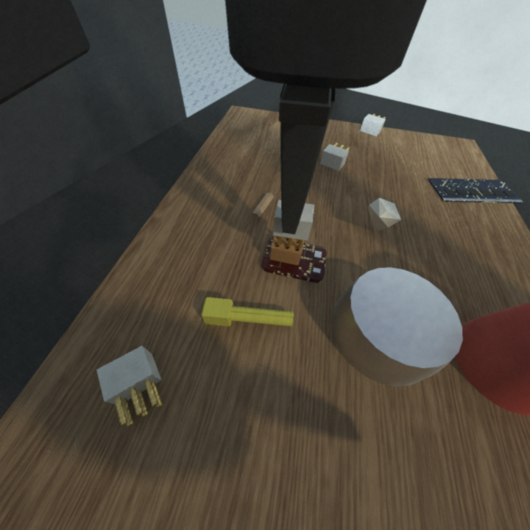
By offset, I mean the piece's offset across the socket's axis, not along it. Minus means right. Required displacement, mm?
1.6 mm
